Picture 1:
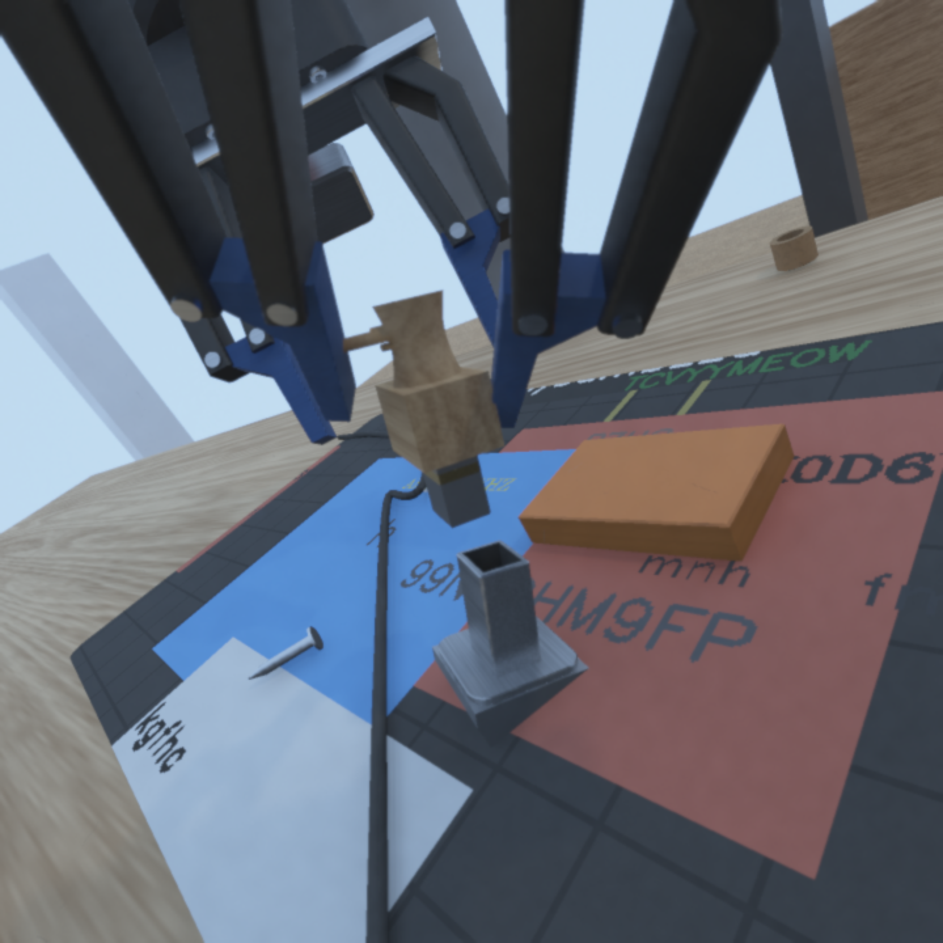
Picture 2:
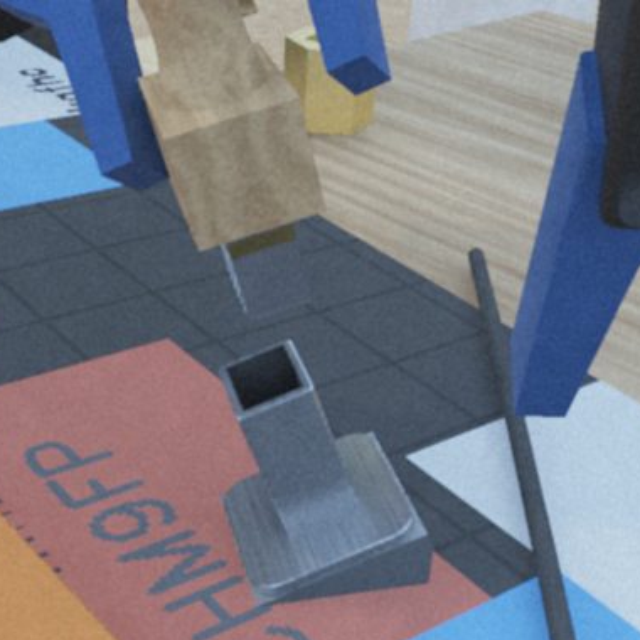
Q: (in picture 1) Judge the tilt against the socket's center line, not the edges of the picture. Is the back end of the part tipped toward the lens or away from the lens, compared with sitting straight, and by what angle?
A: Toward the lens, 2°

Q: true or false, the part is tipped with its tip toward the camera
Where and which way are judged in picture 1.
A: false

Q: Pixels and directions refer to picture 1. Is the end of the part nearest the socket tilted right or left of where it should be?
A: right

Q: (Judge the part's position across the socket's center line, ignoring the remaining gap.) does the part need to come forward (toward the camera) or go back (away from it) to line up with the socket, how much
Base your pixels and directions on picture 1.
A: back, 2.5 mm

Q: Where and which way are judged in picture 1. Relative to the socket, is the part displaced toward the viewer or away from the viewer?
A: Toward the viewer

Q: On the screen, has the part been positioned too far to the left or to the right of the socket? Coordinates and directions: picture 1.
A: It has been positioned too far to the left.

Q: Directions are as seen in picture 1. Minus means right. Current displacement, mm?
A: 5.4 mm

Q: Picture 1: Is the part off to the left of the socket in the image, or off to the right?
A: It's off to the left.

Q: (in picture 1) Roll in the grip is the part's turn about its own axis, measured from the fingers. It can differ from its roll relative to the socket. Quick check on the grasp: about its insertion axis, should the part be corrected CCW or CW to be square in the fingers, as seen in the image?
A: CW
